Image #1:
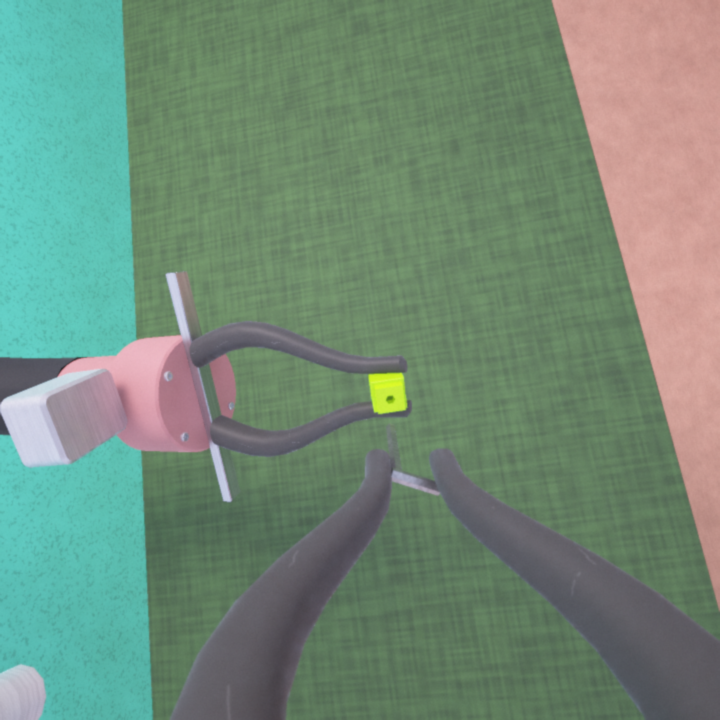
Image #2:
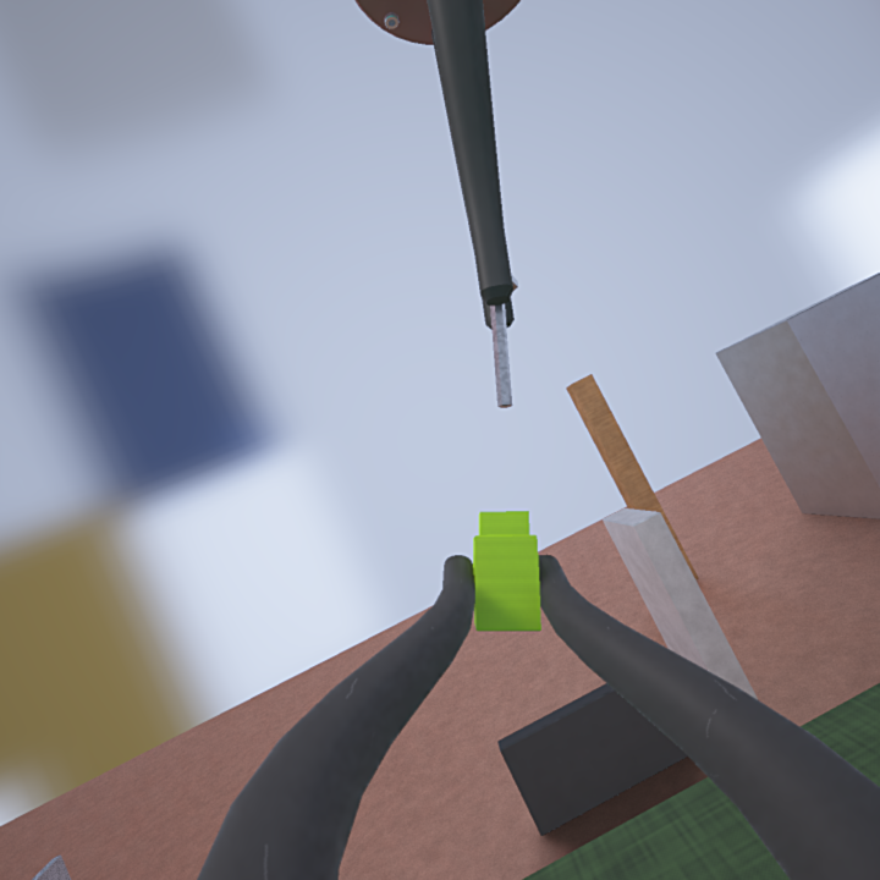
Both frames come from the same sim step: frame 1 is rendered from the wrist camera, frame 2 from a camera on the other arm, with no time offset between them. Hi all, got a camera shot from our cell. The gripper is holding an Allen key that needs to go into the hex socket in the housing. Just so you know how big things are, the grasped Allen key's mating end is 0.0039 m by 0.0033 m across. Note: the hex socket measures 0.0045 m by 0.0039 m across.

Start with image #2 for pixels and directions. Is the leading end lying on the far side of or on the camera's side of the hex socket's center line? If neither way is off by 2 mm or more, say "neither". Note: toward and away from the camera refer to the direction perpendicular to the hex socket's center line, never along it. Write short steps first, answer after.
Image #2: leading end at (505, 406), hex socket at (502, 513)
Image #1: leading end at (390, 427), hex socket at (390, 399)
Let g be the gap along the axis, d the offset away from image #2's camera, and s the offset to the right in image #2
s ≈ 1.5 mm
In image #2 it looks 27.0 mm out along the axis: 1.0 g - 0.08 d = 27.0
In image #1 it looks -3.3 mm across the axis (right is positive): 0.97 d - 0.26 s = -3.3
Solving: g = 26.8 mm, d = -3.0 mm
=> Camera's side
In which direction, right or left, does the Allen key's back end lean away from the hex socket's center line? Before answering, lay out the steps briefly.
Leading end at (505, 406)
20 mm back along its center line: (499, 332)
If it were straight, that would be at (502, 333)
The difference has a component of 3.2 px left
At about 3.83 px/mm, that's 3.2 / 3.83 = 0.8 mm
Its back end leans asin(0.8 / 20) = 2° that way, so its leading end points right
=> Left
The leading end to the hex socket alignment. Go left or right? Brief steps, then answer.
Leading end at (505, 406), hex socket at (502, 513)
Gap along the axis ≈ 26.8 mm
Pushed straight in, it lands at (508, 512)
Its miss has a component of 6.1 px right
Scale that way ≈ 4.06 px/mm
Offset = 6.1 / 4.06 = 1.5 mm
=> Left
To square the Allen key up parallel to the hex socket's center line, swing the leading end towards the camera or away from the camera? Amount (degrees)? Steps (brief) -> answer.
Leading end at (505, 406)
20 mm back along its center line: (499, 332)
If it were straight, that would be at (502, 333)
The difference has a component of 1.9 px towards the camera
At about 1.56 px/mm, that's 1.9 / 1.56 = 1.2 mm
Its back end leans asin(1.2 / 20) = 3° that way, so its leading end points away from the camera
=> Towards, 3°
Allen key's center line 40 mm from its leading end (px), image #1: (397, 478)
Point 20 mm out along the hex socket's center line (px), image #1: (396, 416)
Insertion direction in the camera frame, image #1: [-0.05, -0.26, 0.97]
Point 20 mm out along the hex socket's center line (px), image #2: (500, 435)
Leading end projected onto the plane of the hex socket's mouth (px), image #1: (383, 403)
